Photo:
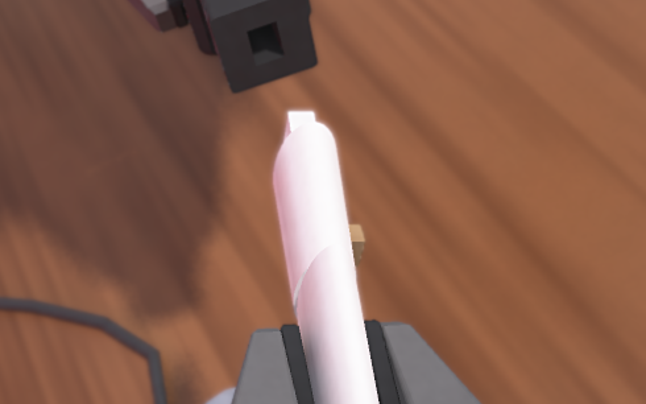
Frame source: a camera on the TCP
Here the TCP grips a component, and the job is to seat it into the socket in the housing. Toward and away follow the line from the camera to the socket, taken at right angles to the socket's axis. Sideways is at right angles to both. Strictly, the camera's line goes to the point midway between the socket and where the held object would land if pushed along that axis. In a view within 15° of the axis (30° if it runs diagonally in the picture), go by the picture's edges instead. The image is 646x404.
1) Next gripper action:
Tilt the component's rear end 10 degrees right and 5 degrees away from the camera, pivoting on its tip. Twist it 16 degrees counterclockwise, as seen from its rear end. Move the component 2 mm towards the camera. Then guide it straight in.
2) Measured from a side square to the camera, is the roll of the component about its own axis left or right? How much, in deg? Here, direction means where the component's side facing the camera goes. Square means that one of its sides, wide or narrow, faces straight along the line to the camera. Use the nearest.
Right, 13 degrees
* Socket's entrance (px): (266, 44)
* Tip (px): (297, 127)
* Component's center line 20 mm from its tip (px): (330, 328)
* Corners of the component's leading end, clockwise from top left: (287, 110), (313, 110), (307, 143), (282, 143)
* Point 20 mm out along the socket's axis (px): (339, 220)
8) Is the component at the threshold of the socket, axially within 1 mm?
No
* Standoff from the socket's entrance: 9 mm
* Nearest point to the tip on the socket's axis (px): (295, 114)
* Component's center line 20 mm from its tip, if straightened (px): (380, 328)
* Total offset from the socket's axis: 2 mm
